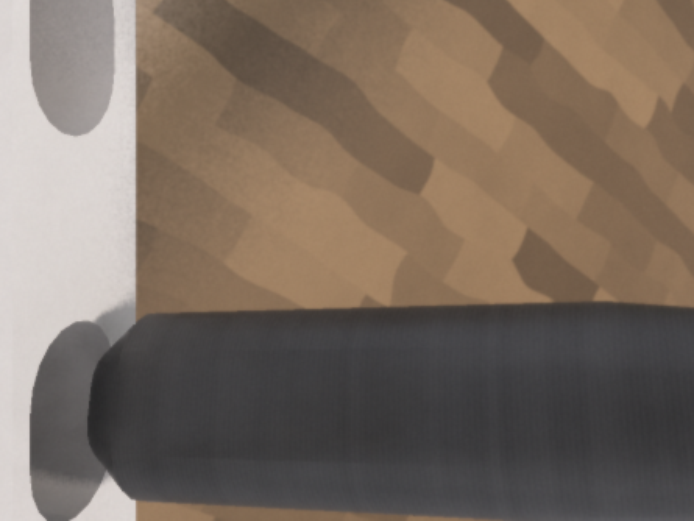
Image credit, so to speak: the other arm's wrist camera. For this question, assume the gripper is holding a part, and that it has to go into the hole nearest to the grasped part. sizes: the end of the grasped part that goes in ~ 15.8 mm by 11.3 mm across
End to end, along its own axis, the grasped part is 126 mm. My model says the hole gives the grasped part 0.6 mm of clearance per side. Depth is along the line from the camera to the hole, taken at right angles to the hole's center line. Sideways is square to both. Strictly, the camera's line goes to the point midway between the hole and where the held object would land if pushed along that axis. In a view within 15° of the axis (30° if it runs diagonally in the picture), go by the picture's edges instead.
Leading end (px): [111, 403]
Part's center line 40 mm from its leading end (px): [573, 408]
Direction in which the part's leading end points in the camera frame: [-0.94, 0.09, 0.32]
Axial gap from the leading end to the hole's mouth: 1.8 mm
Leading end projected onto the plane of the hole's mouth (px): [93, 401]

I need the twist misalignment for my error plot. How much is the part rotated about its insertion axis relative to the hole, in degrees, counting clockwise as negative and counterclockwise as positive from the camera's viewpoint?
-18°

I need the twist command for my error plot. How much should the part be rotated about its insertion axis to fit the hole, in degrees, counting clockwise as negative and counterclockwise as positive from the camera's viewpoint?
18°

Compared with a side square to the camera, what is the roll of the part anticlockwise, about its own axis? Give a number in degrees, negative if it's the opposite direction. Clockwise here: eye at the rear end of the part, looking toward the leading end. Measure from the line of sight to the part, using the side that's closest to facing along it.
-1

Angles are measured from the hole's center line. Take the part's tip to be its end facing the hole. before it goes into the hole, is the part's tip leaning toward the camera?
no

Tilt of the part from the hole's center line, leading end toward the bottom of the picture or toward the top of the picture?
Down

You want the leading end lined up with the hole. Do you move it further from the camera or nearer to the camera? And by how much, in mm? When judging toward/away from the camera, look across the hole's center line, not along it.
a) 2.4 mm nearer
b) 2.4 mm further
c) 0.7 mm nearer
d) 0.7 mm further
a

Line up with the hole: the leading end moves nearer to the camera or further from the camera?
Nearer
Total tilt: 5°
